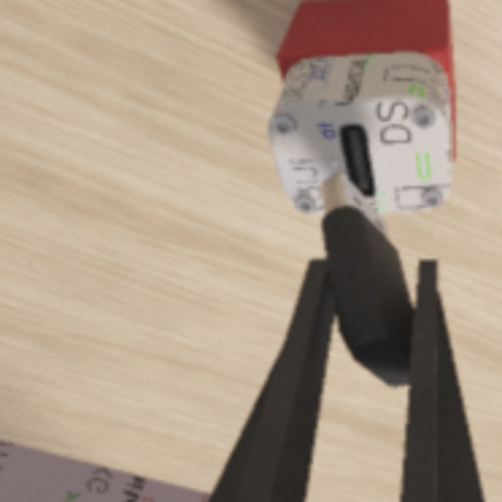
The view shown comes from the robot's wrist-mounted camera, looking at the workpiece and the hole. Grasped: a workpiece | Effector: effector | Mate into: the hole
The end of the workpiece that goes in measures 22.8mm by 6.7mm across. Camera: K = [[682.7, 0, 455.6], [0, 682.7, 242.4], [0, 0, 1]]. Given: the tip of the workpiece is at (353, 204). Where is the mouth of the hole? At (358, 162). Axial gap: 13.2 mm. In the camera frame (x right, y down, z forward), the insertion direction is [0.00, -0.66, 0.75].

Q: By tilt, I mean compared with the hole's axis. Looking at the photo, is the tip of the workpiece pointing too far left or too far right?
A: It's pointing too far left.
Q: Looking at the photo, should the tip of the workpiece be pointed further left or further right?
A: It should be pointed further right.
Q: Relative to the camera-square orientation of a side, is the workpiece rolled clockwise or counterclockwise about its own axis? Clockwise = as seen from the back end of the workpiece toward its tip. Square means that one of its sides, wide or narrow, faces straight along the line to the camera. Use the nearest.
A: Counterclockwise
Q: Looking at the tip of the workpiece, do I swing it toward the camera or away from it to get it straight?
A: Away
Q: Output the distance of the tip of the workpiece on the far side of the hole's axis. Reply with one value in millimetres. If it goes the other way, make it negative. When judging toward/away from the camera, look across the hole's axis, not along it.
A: 3
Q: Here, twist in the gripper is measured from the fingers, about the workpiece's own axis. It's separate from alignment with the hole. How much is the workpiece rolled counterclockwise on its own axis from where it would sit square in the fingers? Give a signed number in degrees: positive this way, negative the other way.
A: 26
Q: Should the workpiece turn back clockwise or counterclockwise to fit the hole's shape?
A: clockwise
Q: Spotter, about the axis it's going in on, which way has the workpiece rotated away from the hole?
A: Counterclockwise
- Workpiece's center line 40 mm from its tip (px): (381, 333)
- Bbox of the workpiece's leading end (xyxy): [315, 169, 388, 235]
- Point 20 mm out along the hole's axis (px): (349, 211)
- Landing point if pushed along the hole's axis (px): (359, 172)
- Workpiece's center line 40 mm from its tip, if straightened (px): (330, 325)
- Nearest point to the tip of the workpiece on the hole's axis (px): (352, 193)
